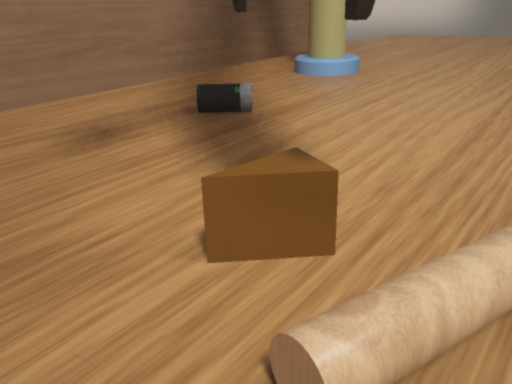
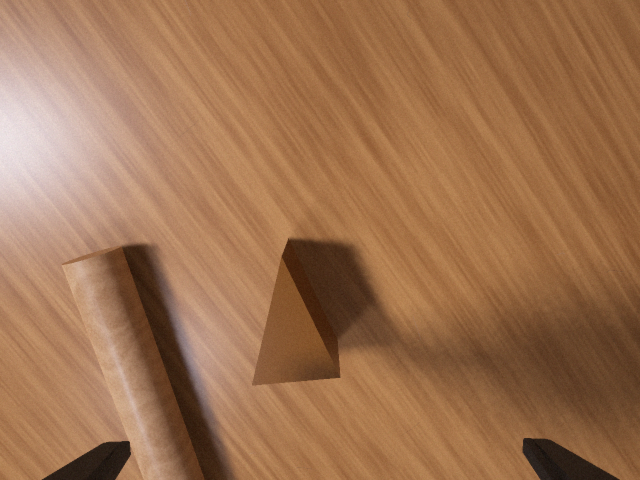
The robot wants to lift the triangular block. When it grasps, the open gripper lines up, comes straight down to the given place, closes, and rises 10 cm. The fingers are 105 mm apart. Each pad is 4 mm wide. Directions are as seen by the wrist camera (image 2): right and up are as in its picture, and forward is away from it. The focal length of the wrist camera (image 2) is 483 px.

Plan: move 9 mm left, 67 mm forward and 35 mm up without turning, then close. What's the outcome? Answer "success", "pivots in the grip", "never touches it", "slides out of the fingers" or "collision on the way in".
success

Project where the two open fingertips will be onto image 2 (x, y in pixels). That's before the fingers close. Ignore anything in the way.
(173, 292) and (431, 289)

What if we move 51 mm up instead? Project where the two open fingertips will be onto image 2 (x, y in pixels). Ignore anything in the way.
(131, 259) and (522, 255)

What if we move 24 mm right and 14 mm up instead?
(218, 396) and (610, 393)

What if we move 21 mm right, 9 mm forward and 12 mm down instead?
(216, 476) and (581, 474)

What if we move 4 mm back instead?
(125, 453) and (527, 450)

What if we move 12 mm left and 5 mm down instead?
(86, 466) and (477, 463)

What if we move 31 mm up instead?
(131, 332) and (522, 329)

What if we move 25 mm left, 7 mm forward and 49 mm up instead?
(52, 263) and (422, 260)

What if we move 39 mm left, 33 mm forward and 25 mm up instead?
(53, 330) and (365, 327)
